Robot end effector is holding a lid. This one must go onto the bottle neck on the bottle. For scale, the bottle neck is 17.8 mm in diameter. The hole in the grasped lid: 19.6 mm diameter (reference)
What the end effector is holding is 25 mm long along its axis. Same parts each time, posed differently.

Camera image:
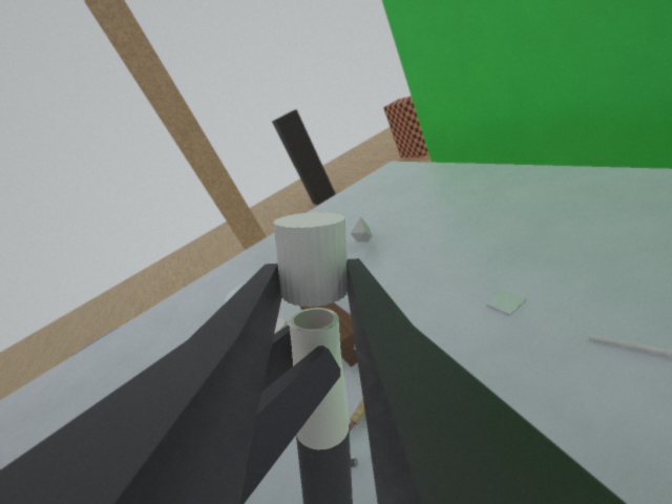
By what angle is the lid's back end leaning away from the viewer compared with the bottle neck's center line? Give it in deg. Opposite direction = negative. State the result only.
0

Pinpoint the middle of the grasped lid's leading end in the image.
[315, 291]

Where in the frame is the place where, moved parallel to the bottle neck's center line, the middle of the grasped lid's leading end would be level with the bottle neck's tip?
[317, 320]

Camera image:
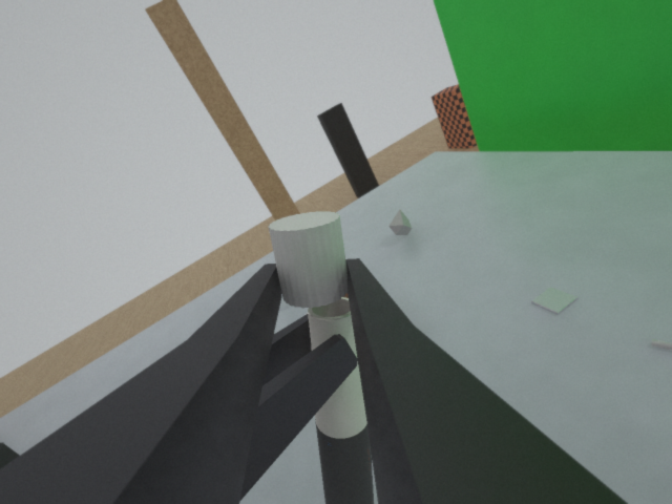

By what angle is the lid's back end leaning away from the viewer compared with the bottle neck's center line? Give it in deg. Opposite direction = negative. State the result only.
-1

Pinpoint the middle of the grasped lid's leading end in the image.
[316, 291]

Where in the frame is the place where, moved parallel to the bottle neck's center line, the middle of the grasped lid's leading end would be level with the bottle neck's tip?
[318, 310]

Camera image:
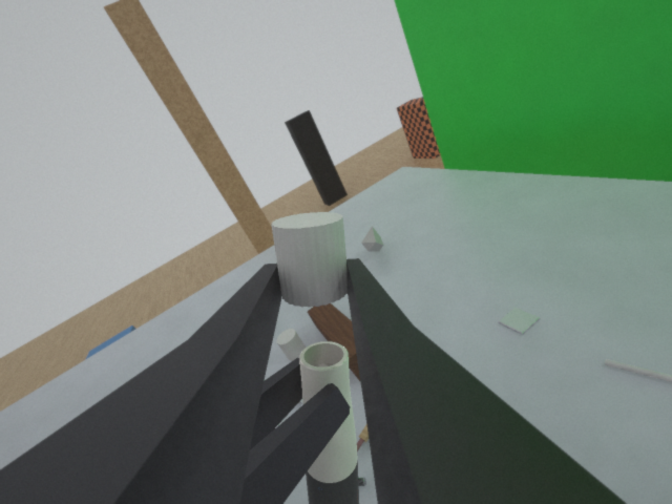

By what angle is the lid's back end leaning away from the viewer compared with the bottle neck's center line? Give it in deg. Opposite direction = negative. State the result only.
0

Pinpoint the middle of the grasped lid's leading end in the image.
[315, 291]

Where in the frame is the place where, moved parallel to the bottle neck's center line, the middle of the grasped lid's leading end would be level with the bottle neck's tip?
[320, 352]

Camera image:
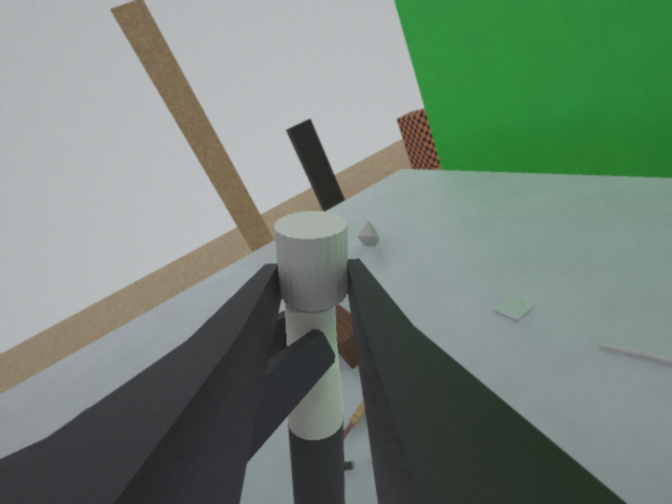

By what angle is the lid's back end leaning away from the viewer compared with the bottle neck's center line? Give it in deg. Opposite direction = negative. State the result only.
-11

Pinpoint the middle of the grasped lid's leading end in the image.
[314, 291]

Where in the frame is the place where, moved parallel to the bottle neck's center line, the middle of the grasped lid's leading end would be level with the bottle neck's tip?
[314, 301]

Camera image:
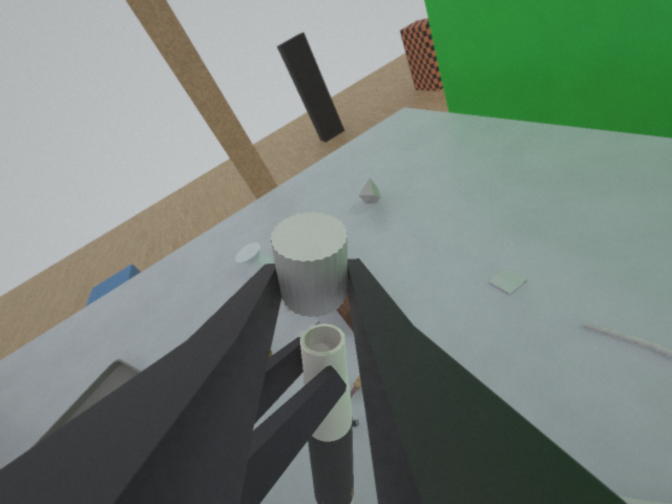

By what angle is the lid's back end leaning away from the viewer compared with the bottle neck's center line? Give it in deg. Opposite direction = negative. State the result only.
-15

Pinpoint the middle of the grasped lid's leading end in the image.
[314, 290]

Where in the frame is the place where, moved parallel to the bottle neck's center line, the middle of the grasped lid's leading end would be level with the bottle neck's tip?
[318, 342]

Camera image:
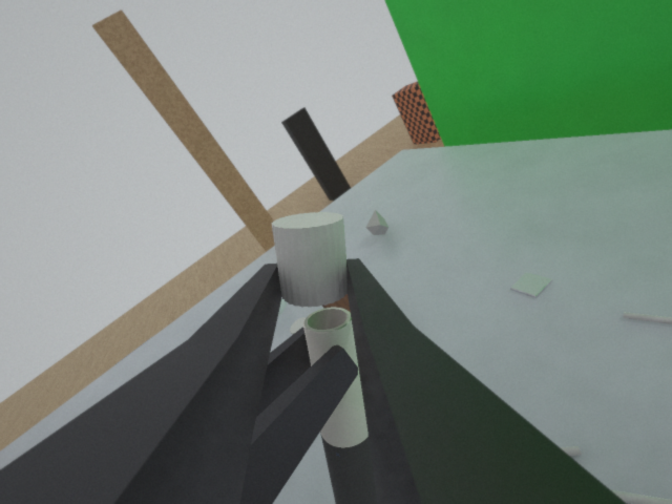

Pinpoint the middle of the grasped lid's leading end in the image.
[315, 291]

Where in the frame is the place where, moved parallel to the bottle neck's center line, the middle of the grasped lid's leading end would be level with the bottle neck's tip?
[321, 321]

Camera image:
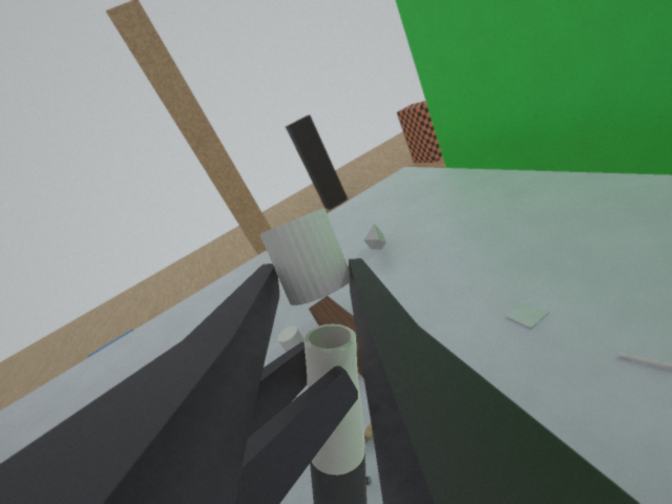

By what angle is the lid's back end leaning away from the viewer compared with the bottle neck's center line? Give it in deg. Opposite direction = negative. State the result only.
10

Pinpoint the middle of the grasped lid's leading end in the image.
[321, 290]

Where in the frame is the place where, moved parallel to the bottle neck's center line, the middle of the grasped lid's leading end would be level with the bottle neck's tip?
[323, 329]

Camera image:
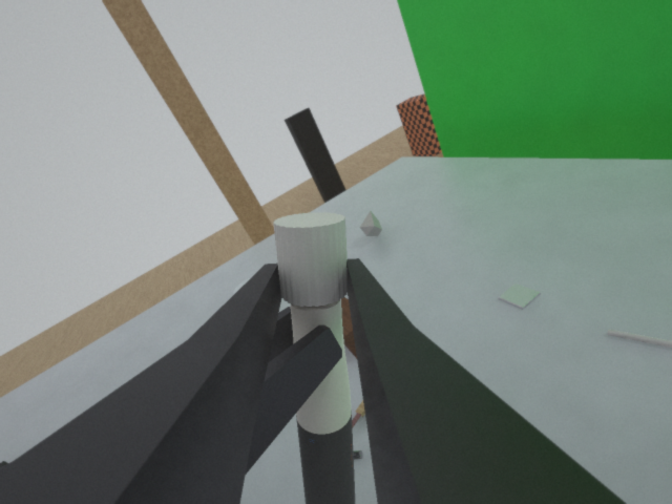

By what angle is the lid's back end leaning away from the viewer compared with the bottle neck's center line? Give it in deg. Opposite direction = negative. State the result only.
0

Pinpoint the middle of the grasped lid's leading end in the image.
[315, 291]

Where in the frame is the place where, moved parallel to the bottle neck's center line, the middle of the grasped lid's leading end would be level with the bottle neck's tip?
[315, 298]
